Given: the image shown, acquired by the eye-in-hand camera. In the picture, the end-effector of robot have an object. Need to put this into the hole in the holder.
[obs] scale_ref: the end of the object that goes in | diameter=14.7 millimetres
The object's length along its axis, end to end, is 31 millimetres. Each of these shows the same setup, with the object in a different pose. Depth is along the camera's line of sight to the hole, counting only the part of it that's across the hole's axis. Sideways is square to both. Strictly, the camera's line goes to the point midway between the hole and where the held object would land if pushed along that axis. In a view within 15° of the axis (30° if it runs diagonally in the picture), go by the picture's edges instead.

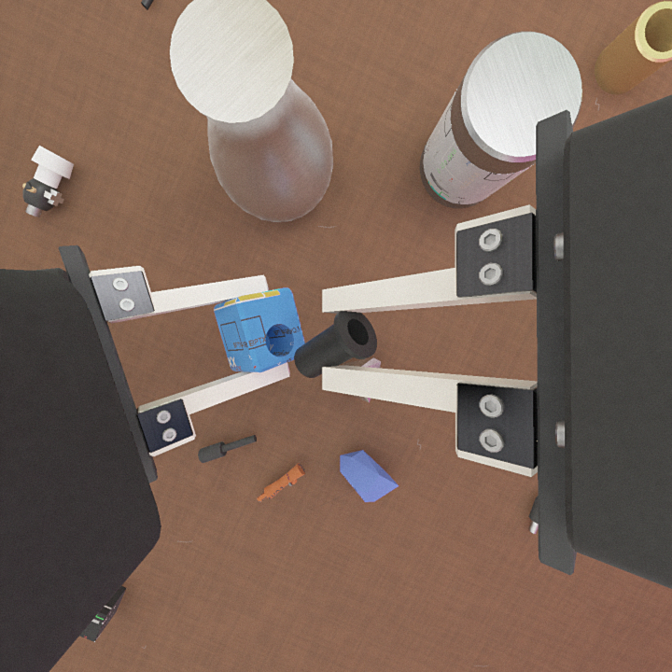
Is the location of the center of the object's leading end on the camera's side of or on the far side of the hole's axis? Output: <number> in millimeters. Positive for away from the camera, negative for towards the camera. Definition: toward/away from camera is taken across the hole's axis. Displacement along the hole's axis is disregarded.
-2

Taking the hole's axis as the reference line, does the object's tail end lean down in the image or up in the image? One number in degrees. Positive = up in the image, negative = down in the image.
+20

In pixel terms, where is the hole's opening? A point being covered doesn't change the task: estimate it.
(280, 340)

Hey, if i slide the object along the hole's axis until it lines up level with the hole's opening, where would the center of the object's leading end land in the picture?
(277, 361)

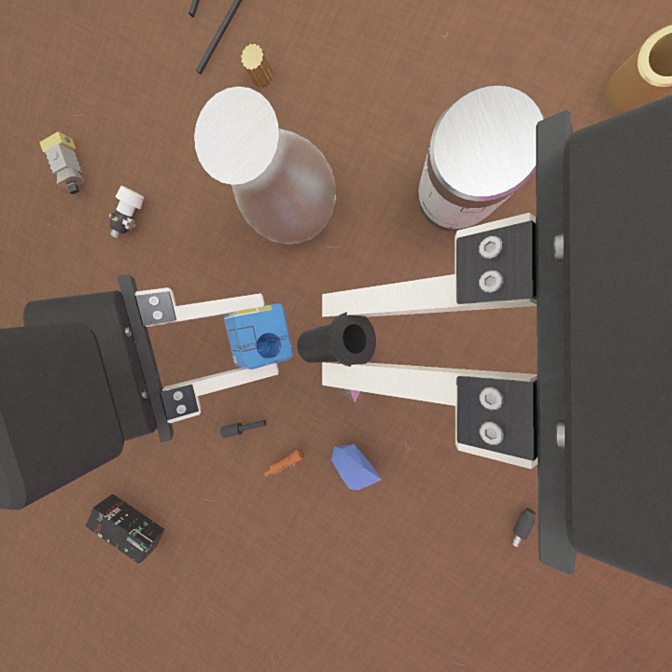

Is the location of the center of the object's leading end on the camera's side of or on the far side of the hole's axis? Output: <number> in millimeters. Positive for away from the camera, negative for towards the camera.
-5

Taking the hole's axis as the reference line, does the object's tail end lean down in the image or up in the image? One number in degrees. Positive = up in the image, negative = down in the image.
+6

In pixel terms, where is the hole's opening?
(269, 345)

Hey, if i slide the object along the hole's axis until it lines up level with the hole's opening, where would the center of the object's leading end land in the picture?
(261, 345)

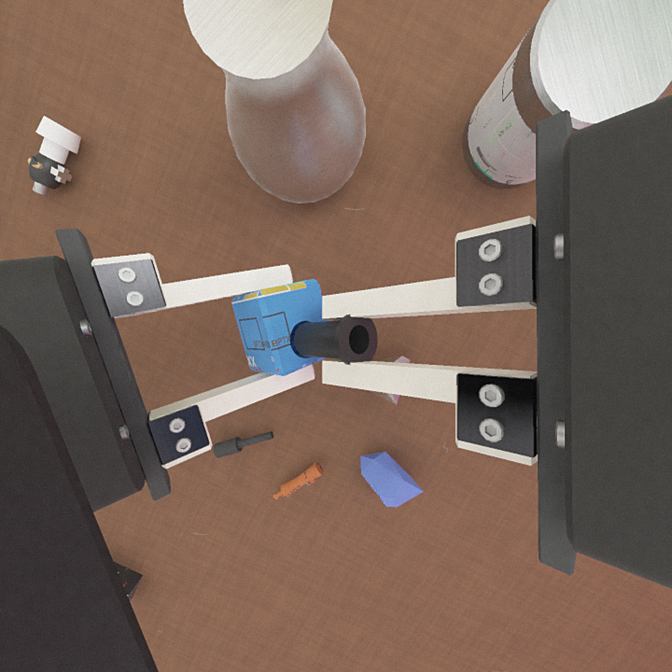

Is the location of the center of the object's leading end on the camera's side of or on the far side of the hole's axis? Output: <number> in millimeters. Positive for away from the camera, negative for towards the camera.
0

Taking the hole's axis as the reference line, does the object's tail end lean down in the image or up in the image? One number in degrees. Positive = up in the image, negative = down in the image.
0

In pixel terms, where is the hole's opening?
(305, 339)

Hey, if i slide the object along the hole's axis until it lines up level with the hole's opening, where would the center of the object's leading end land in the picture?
(305, 339)

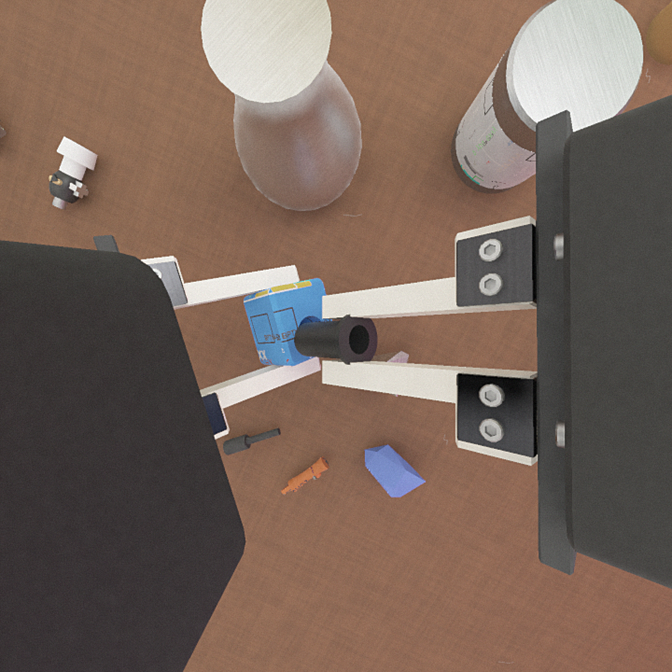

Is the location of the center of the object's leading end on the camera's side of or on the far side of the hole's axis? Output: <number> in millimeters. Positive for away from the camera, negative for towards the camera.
-9

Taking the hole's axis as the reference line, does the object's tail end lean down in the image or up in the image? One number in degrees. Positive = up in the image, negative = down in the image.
-2

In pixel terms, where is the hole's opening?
(312, 332)

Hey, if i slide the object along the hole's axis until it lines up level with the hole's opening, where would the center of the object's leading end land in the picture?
(296, 340)

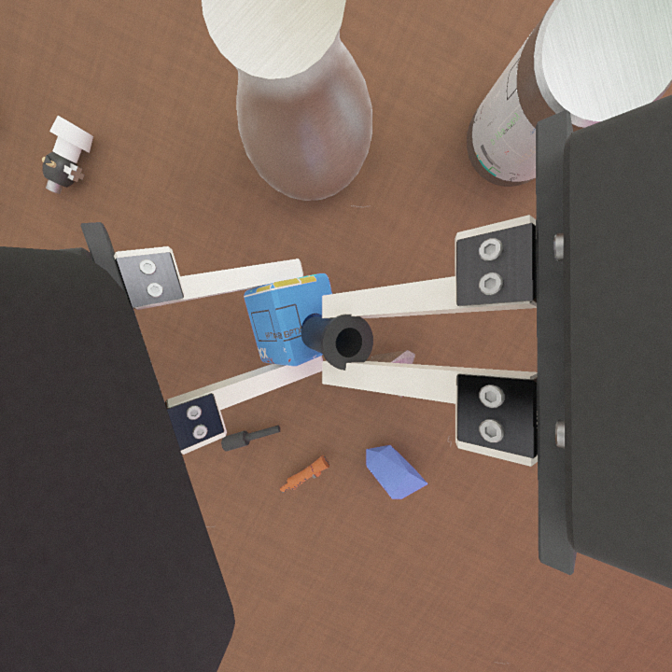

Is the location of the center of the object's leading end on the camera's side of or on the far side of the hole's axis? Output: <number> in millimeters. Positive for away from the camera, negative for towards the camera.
-2

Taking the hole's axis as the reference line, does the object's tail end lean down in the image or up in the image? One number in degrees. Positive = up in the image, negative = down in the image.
-7

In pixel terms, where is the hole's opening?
(316, 331)

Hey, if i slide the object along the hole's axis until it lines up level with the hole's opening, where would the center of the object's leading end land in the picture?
(313, 333)

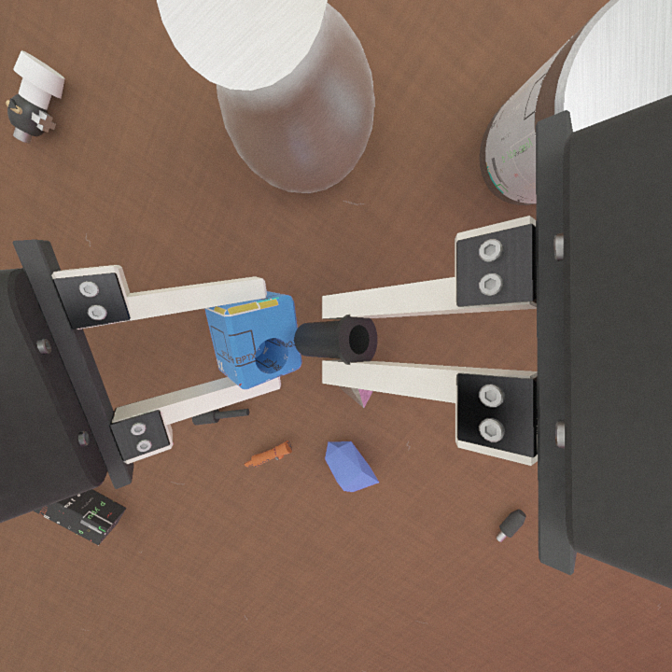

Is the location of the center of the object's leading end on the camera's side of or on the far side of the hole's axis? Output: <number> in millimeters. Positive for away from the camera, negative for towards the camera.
+5

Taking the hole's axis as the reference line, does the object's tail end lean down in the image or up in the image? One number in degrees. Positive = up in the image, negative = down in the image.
+11

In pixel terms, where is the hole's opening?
(272, 355)

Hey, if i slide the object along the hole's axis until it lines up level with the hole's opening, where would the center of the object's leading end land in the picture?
(293, 334)

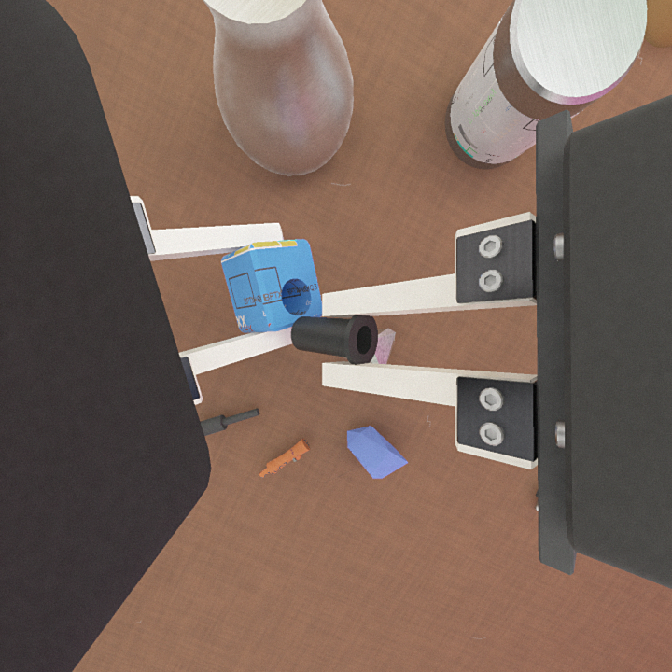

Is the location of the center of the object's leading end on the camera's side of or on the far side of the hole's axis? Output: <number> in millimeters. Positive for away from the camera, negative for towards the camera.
-3

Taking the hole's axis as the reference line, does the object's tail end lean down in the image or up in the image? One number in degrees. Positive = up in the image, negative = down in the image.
-6

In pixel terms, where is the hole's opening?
(296, 297)

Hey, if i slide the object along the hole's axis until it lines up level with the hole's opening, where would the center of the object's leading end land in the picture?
(295, 333)
